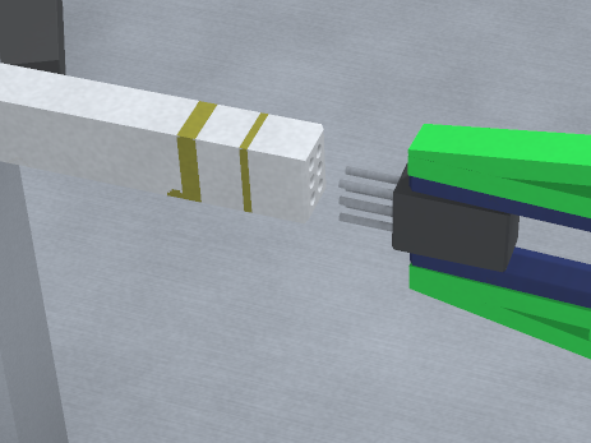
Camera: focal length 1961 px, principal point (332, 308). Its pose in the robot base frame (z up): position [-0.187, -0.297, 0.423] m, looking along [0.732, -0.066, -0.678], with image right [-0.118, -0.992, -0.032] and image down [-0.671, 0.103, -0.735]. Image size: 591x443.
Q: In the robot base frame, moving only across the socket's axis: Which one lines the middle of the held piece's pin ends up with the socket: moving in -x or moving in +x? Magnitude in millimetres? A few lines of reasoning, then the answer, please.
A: Move down in the image ≈ -1.5 mm, along [-0.59, 0.29, -0.75]
Move away from the camera ≈ -1.6 mm, along [0.68, -0.33, -0.66]
x: -1.5 × -0.59 + -1.6 × 0.68 = -0.2 mm
Answer: -x, 0.2 mm

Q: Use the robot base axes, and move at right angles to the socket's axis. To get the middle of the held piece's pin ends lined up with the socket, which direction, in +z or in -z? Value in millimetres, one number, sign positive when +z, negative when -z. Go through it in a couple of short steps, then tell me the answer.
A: Move down in the image ≈ -1.5 mm, along [-0.59, 0.29, -0.75]
Move away from the camera ≈ -1.6 mm, along [0.68, -0.33, -0.66]
z: -1.5 × -0.75 + -1.6 × -0.66 = 2.2 mm
Answer: 2.2

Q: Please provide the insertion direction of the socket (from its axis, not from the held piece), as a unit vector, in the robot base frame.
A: [0.44, 0.90, 0.00]

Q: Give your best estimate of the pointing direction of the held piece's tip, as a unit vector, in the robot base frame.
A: [0.42, 0.91, 0.03]

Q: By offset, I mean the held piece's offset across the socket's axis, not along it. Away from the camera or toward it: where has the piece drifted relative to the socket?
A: Away from it

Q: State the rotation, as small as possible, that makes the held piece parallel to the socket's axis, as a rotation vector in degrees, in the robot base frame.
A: [-1, 1, -2]

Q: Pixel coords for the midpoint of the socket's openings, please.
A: (316, 174)

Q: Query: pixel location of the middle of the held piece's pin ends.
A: (343, 193)

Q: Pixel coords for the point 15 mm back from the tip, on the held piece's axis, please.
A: (467, 218)

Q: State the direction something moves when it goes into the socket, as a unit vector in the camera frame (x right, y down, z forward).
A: [-0.94, -0.20, 0.27]

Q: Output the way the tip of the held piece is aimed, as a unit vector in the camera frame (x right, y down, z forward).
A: [-0.95, -0.21, 0.23]

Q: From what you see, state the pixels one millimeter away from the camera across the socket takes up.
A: 2.5

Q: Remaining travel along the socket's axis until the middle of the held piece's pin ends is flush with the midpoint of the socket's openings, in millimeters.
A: 3.2 mm

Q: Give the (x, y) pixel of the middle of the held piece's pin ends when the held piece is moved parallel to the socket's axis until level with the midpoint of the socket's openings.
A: (317, 188)

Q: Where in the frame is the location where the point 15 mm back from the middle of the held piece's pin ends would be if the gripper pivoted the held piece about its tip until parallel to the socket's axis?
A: (466, 218)

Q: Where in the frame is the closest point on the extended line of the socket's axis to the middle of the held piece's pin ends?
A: (342, 179)

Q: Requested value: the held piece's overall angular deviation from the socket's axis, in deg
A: 2°

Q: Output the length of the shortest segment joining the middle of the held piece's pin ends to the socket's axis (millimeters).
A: 2.2 mm
